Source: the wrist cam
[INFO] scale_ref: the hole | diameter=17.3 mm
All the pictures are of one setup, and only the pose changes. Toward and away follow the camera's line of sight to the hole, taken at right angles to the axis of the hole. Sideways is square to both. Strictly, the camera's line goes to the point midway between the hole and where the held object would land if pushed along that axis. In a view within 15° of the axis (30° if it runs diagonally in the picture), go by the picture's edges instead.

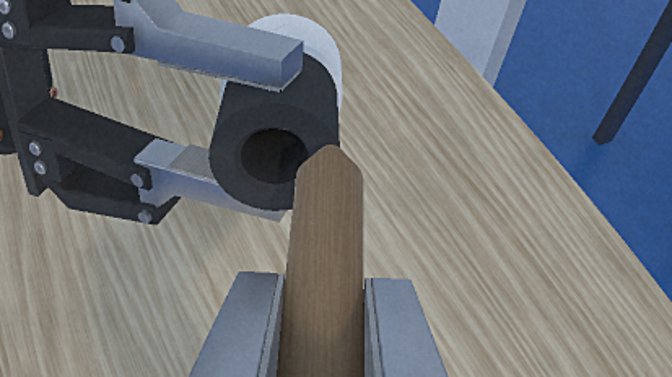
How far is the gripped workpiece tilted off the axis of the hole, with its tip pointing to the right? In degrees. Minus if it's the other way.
3
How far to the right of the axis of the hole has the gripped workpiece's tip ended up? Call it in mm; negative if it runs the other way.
13.8
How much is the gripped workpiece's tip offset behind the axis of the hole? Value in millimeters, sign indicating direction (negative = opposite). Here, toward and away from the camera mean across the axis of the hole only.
-6.6
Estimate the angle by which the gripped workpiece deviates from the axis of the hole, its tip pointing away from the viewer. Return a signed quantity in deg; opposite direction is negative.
-5
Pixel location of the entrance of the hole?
(274, 160)
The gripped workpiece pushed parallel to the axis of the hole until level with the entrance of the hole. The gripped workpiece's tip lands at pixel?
(330, 140)

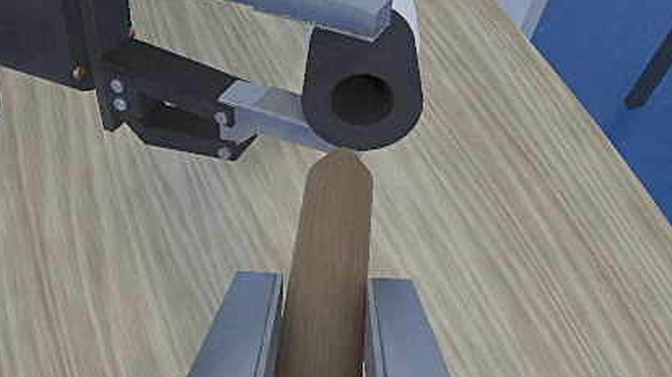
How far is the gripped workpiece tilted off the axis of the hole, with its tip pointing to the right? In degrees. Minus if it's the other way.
3
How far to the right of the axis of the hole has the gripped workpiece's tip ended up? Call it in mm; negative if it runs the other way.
-4.7
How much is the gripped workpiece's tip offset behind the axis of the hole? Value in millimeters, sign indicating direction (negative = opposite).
-2.3
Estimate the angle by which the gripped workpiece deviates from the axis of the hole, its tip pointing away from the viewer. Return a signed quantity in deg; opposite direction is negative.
1
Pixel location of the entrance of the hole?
(362, 103)
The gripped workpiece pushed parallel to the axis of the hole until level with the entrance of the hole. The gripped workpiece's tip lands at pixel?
(345, 96)

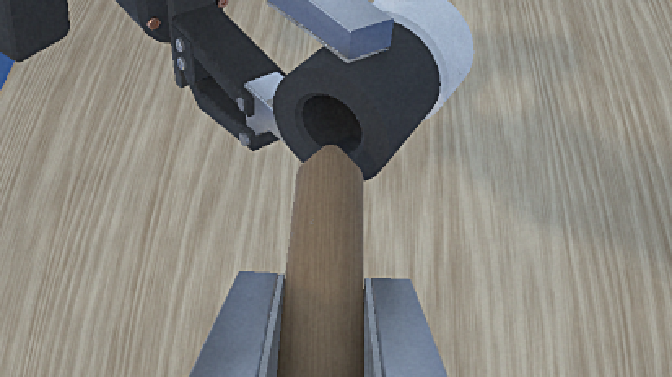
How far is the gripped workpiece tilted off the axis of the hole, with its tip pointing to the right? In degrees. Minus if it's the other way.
-24
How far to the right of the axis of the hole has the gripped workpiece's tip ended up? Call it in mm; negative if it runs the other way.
4.9
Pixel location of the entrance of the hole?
(328, 128)
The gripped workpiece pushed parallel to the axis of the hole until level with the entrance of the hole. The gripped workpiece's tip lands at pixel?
(345, 139)

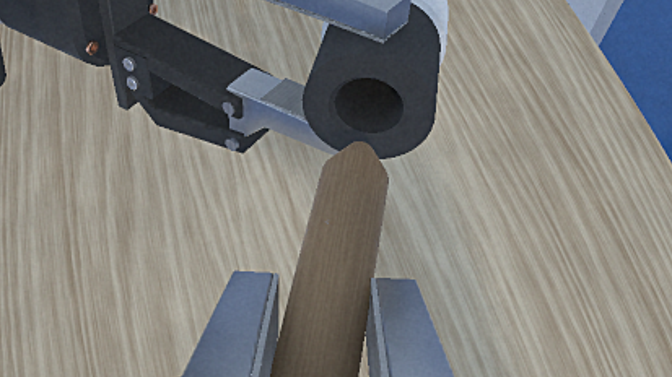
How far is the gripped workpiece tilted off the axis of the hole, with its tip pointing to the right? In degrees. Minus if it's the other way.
0
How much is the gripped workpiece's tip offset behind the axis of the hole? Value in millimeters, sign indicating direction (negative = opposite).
2.3
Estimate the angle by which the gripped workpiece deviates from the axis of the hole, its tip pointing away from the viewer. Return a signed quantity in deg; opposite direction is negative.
0
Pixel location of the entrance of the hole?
(368, 109)
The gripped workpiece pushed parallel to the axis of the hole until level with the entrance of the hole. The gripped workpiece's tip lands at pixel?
(367, 117)

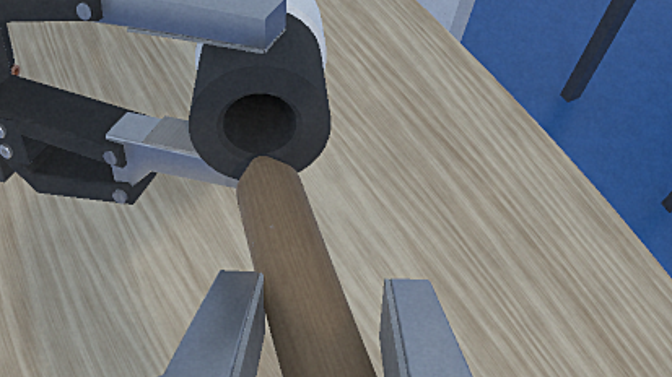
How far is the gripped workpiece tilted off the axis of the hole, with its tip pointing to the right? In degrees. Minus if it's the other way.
-10
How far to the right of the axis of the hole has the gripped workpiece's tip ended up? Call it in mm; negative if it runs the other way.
0.5
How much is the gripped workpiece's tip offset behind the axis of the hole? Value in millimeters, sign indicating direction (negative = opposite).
9.6
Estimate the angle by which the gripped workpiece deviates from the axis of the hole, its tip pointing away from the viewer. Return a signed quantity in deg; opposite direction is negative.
3
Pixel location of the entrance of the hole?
(259, 128)
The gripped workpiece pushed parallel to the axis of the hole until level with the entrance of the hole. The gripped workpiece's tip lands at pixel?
(261, 160)

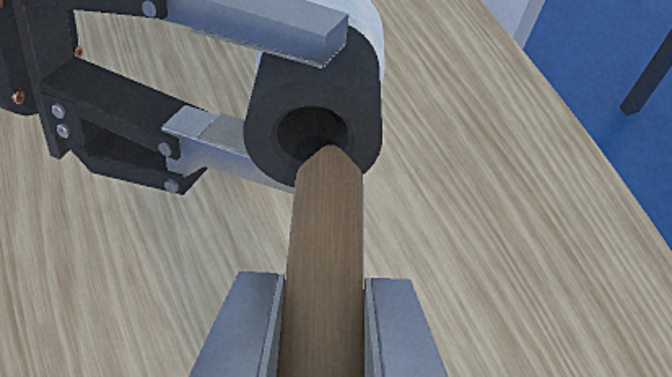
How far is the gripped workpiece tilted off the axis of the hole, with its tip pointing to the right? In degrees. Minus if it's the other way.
0
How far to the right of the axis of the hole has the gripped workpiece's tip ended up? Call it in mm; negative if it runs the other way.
4.7
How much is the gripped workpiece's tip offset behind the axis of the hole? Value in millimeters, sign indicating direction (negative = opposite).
2.4
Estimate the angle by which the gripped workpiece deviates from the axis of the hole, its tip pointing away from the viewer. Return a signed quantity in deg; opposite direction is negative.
0
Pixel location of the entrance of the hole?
(312, 139)
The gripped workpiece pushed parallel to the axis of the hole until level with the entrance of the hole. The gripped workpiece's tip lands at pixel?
(331, 148)

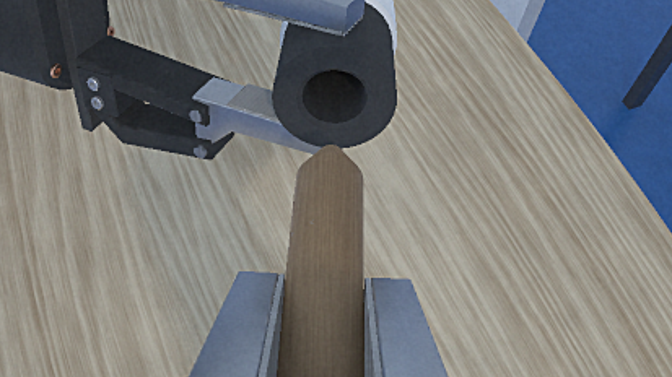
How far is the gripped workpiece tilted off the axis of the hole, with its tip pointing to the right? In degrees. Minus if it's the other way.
0
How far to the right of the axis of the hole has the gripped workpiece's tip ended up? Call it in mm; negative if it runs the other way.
0.0
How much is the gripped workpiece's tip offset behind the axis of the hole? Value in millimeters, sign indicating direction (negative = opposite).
0.0
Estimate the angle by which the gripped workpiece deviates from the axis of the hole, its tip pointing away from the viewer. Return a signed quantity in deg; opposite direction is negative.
0
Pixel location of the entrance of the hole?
(334, 100)
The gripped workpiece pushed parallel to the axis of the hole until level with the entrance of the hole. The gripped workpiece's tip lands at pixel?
(334, 100)

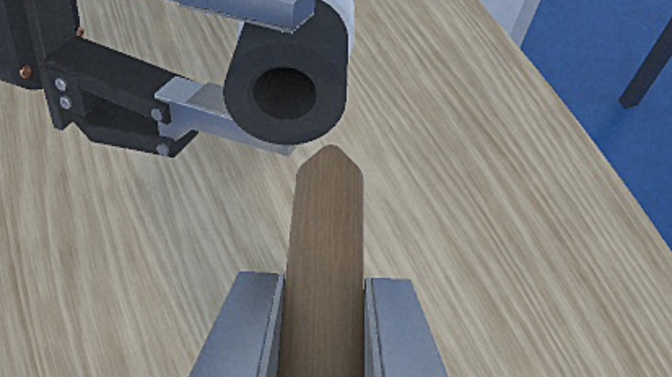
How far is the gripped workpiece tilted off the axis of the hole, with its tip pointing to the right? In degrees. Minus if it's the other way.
0
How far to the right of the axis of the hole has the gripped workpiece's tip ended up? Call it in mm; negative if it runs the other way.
13.3
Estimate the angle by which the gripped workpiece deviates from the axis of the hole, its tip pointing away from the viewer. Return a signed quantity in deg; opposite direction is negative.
0
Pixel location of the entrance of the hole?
(284, 97)
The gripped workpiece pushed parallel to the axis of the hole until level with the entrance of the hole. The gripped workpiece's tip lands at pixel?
(334, 98)
